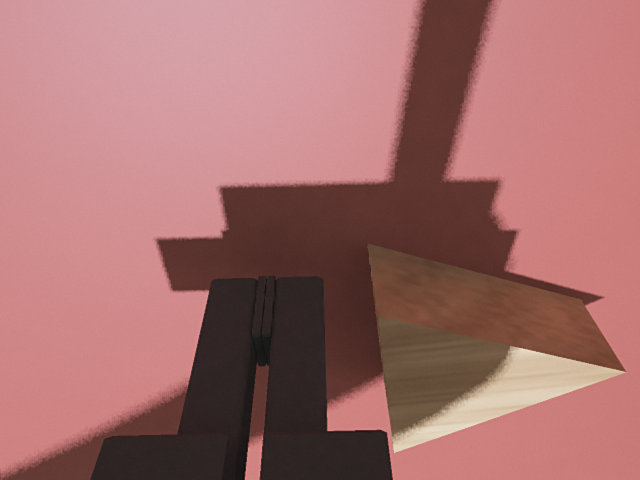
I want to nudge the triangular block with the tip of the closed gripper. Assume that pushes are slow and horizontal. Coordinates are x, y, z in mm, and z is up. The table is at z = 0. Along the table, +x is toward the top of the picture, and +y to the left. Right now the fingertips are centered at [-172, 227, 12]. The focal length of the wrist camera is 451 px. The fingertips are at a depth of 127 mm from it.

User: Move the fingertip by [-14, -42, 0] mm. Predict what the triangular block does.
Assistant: It slides, and turns clockwise by about 20° (seen from above).

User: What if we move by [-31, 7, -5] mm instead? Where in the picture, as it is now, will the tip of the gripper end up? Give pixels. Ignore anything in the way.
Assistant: [254, 346]
